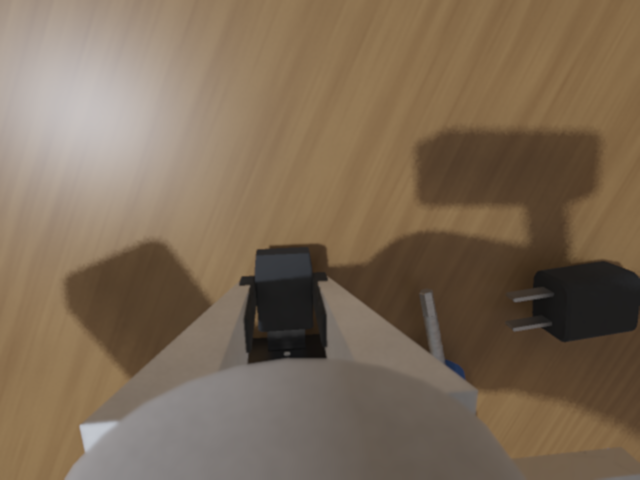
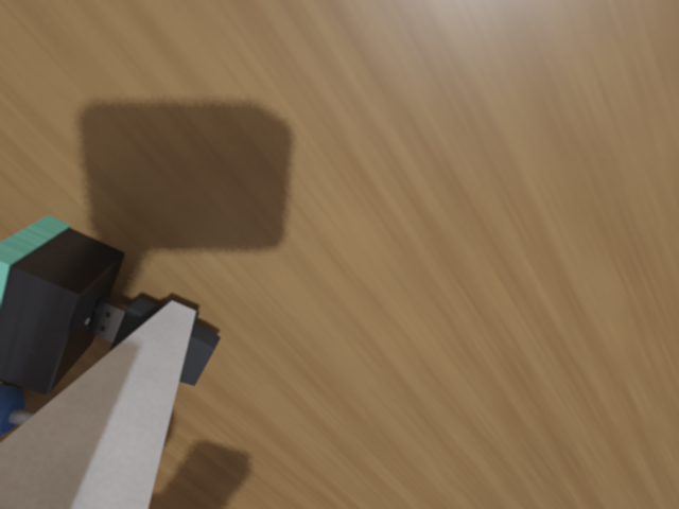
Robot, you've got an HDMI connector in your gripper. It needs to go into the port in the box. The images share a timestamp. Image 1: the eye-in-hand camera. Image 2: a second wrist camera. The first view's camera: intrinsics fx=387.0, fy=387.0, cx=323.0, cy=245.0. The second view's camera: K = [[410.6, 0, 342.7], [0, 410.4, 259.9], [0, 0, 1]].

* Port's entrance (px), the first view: (286, 346)
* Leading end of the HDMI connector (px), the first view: (286, 346)
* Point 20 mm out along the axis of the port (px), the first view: (284, 298)
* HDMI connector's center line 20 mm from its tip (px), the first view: (284, 299)
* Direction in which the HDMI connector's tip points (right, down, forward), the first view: [0.01, 0.95, 0.30]
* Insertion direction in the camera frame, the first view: [0.02, 0.97, 0.26]
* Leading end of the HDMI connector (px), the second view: (96, 311)
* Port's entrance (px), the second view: (95, 311)
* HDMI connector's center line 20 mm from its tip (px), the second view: (155, 338)
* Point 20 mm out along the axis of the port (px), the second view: (156, 336)
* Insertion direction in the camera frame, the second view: [-0.87, -0.44, -0.23]
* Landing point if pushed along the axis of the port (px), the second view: (95, 311)
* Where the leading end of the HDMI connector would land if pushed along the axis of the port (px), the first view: (286, 347)
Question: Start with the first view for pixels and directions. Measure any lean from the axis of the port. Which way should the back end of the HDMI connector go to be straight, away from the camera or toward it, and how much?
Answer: Away from the camera, 3 degrees.
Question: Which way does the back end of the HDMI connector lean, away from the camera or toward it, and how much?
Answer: Toward the camera, 3 degrees.
